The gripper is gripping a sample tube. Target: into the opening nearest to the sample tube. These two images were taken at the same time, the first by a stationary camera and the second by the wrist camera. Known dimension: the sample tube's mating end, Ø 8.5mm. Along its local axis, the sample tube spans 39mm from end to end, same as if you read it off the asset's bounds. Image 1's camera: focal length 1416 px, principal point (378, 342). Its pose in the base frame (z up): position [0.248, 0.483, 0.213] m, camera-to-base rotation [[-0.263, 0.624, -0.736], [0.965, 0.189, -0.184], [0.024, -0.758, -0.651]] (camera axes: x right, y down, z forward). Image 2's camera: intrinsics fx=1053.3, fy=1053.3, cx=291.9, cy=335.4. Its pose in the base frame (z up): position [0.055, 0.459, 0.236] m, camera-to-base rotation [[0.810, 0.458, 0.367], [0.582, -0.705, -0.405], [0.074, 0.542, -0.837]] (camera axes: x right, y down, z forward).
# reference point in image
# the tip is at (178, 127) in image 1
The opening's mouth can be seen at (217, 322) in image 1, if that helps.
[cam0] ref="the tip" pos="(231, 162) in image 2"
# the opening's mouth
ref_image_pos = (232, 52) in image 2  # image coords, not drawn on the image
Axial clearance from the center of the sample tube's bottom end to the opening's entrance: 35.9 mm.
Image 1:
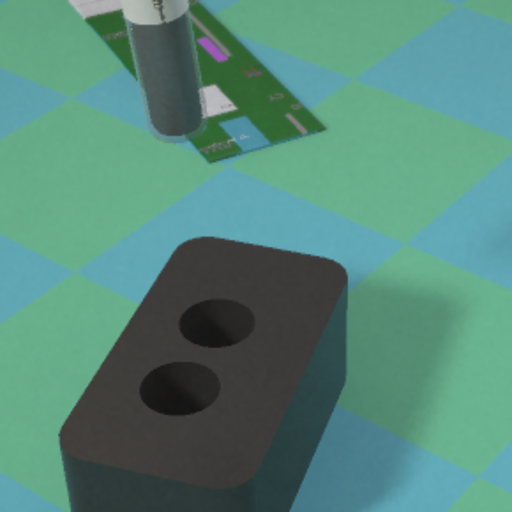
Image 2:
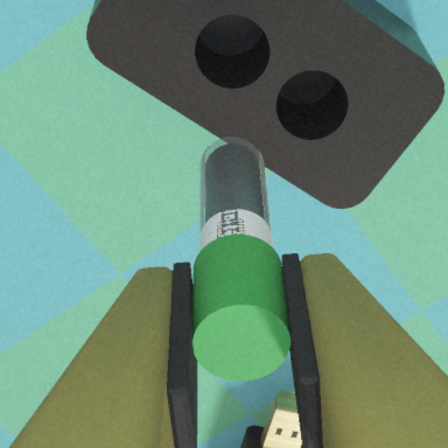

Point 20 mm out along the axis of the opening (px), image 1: (210, 219)
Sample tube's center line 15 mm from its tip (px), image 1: (160, 33)
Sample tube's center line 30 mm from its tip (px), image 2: (239, 295)
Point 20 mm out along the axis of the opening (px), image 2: (236, 96)
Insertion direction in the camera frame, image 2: [-0.07, -0.54, 0.84]
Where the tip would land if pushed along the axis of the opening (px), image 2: (226, 73)
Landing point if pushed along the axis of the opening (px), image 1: (194, 323)
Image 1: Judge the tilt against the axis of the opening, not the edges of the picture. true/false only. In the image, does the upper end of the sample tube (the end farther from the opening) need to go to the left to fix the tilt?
false
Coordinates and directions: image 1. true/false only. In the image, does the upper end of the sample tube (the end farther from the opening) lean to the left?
true
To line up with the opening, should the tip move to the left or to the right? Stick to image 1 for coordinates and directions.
Right
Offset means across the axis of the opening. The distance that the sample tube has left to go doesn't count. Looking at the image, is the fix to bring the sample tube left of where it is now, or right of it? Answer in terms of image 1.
The fix is to bring it right.
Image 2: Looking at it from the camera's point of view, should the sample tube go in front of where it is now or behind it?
front
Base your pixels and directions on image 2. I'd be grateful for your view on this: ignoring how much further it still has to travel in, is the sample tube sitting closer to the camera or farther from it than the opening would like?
farther
